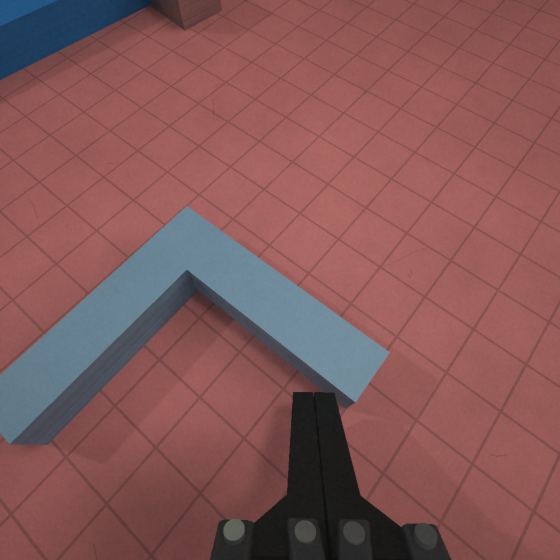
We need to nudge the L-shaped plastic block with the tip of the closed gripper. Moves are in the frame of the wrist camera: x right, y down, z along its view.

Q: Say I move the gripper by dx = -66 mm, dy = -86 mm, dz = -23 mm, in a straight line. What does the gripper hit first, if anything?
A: Nothing
